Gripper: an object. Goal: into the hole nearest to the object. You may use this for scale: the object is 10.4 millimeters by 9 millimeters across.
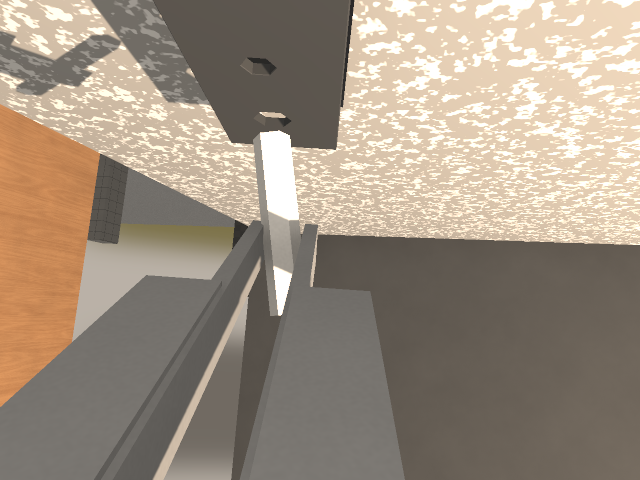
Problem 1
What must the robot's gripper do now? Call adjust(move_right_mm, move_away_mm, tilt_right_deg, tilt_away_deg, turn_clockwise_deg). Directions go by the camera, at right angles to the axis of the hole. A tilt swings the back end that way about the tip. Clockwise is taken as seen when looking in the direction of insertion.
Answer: adjust(-5.6, 9.7, -11, 1, 0)
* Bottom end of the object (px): [271, 137]
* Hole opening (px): [258, 66]
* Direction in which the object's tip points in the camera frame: [-0.11, -0.99, 0.13]
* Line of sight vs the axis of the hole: 61°
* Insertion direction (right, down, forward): [0.07, -0.99, 0.15]
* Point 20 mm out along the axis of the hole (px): [252, 128]
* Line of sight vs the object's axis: 69°
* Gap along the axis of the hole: 25.6 mm
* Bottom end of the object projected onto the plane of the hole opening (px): [279, 52]
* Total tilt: 11°
